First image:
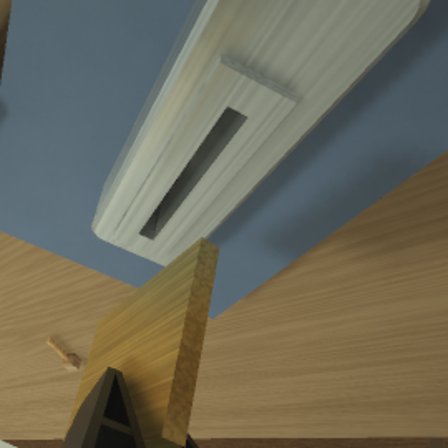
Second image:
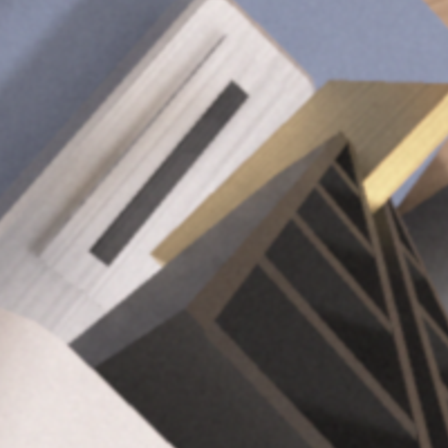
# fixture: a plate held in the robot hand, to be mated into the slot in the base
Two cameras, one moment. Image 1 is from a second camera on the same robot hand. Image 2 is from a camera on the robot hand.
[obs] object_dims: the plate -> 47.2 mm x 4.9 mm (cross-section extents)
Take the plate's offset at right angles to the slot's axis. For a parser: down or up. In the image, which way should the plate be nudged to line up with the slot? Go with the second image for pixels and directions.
down
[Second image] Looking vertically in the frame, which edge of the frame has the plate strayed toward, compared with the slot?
The top edge
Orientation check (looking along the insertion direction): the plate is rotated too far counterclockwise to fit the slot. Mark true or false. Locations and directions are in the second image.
False
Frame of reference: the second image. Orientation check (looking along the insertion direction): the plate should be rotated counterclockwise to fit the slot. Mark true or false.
True
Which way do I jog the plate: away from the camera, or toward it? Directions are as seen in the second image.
toward
